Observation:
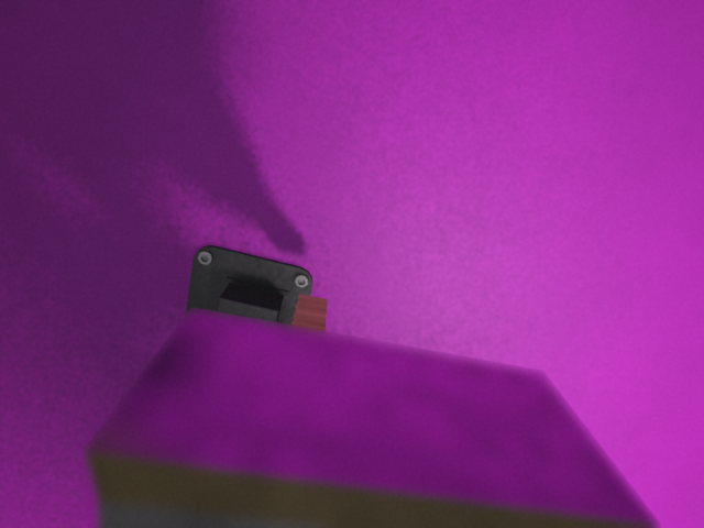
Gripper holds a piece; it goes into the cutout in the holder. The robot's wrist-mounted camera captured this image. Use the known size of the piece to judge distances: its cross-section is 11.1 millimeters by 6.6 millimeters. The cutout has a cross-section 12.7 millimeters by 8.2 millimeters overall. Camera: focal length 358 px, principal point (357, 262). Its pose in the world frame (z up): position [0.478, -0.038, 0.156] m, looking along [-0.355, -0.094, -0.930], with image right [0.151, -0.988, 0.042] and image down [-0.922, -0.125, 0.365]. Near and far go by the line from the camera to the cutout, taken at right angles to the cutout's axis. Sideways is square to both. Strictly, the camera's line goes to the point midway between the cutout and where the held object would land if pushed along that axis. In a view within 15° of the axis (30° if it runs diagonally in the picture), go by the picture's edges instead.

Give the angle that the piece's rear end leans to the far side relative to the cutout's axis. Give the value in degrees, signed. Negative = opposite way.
-2
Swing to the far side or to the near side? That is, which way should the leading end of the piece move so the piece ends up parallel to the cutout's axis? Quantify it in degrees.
2° to the near side
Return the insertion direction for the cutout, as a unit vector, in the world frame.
[0.00, 0.00, -1.00]
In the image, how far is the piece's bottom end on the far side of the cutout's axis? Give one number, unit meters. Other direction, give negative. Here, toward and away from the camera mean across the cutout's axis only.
-0.0243
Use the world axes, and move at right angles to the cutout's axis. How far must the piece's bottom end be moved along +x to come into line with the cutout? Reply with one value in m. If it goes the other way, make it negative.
-0.0191
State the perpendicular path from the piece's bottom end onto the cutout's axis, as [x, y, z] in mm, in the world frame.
[-19.1, 27.2, 0.0]
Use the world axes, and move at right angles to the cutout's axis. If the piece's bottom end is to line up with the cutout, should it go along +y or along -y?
+y
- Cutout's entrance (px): (245, 325)
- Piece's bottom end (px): (311, 303)
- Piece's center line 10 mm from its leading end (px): (309, 316)
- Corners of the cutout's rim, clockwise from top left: (231, 314), (261, 320), (258, 336), (228, 330)
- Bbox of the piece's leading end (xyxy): [296, 293, 327, 314]
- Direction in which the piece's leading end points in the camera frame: [-0.05, -0.34, 0.94]
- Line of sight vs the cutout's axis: 34°
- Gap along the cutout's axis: 0.0096 m
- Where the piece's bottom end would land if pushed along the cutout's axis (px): (313, 292)
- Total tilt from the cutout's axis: 2°
